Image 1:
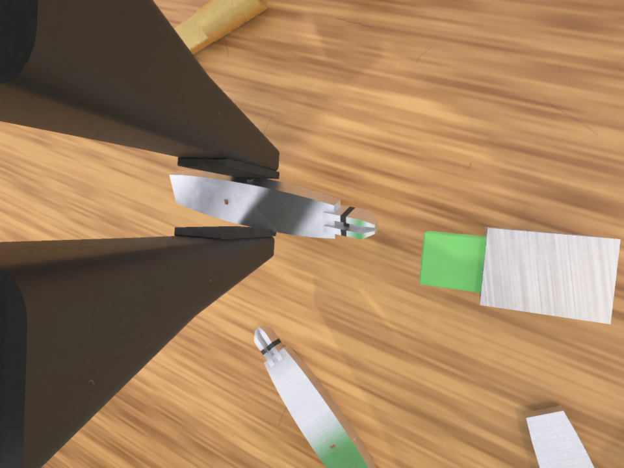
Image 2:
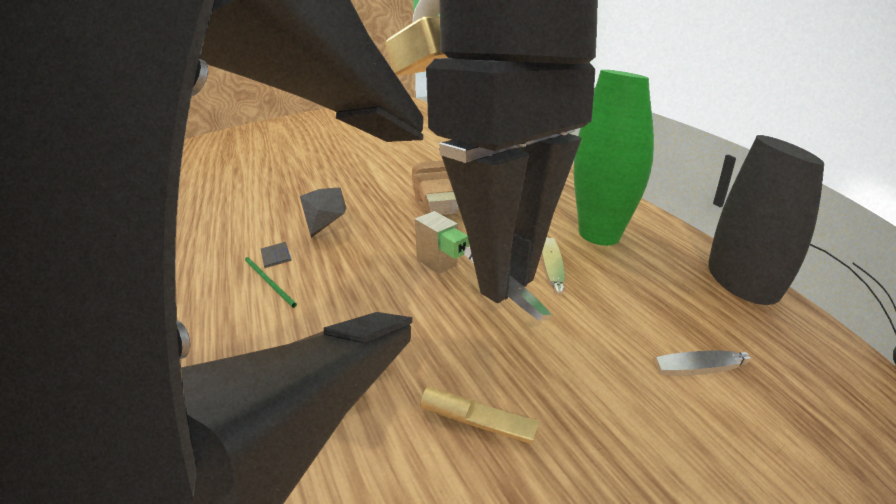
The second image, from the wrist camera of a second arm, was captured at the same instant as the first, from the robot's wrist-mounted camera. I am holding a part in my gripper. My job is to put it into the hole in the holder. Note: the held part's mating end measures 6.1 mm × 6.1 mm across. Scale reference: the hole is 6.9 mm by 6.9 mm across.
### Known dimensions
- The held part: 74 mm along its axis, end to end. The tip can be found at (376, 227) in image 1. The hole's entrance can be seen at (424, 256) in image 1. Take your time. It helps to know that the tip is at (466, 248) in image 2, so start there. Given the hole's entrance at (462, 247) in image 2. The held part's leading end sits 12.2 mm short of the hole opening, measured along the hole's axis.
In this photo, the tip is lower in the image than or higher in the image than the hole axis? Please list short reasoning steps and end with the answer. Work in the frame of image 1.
Tip at (376, 227), hole at (424, 256)
Gap along the axis ≈ 12.2 mm
Pushed straight in, it lands at (423, 231)
Its miss has a component of 24.7 px toward the top of the picture
Scale that way ≈ 3.75 px/mm
Offset = 24.7 / 3.75 = 6.6 mm
So: Higher
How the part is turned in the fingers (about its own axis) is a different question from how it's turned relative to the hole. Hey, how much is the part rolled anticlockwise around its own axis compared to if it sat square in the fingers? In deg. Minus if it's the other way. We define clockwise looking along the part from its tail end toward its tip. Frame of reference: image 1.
-27
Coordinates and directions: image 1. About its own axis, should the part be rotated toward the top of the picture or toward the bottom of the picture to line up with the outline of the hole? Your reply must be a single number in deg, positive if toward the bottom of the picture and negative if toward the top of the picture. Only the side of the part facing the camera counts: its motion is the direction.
-28
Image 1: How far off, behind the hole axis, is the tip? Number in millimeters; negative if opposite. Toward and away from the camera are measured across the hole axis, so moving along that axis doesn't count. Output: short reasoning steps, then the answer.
Image 1: tip at (376, 227), hole at (424, 256)
Image 2: tip at (466, 248), hole at (462, 247)
Let g be the gap along the axis, d the offset away from image 1's camera, and s the offset downward in image 1
s ≈ -6.6 mm
In image 1 it looks 13.0 mm out along the axis: 0.99 g - 0.11 d = 13.0
In image 2 it looks -0.9 mm across the axis (down is positive): 0.7 d - 0.72 s = -0.9
Solving: g = 12.2 mm, d = -8.1 mm
So: -8.1
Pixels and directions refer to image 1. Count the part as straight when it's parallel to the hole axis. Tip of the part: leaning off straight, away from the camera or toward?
Toward
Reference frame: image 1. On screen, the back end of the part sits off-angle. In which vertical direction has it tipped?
Up
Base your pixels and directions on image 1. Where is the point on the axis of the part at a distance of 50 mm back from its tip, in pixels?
(230, 197)
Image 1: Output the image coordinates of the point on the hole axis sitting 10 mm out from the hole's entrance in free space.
(388, 252)
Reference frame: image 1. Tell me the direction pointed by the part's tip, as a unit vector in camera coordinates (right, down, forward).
[0.87, 0.19, -0.45]
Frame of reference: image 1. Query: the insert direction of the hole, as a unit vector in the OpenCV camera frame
[0.93, 0.09, -0.36]
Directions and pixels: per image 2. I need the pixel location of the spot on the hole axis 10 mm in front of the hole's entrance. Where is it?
(471, 253)
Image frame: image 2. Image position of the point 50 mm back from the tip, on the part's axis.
(517, 293)
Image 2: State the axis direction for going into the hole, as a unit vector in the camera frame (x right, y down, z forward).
[-0.65, -0.40, 0.64]
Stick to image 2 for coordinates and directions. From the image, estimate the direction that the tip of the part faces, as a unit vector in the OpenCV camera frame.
[-0.57, -0.52, 0.63]
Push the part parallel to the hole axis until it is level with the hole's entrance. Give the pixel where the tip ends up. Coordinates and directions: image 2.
(454, 241)
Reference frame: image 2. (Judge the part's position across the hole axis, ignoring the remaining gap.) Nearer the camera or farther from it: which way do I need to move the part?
Farther from it.
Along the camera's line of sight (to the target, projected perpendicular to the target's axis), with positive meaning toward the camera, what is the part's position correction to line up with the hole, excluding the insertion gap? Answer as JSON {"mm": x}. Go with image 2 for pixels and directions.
{"mm": -10.4}
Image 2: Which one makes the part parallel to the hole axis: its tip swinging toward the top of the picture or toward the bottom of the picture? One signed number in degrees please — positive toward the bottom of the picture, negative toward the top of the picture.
8
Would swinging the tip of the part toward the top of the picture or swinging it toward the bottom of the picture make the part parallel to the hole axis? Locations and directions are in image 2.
Down
